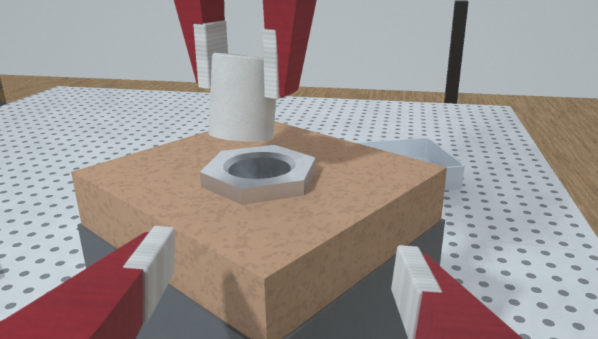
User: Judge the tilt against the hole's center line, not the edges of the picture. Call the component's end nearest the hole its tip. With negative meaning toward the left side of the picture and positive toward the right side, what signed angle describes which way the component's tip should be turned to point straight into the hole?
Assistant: +6.5°
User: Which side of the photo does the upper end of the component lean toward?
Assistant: The right.
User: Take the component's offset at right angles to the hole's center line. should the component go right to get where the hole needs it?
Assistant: yes
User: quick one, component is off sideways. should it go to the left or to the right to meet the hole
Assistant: to the right
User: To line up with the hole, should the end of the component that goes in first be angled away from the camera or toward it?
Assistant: away
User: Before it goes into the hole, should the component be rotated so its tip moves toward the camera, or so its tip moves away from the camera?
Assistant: It should be rotated so its tip moves away from the camera.
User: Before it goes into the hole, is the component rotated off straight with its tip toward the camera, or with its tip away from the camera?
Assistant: It's rotated with its tip toward the camera.
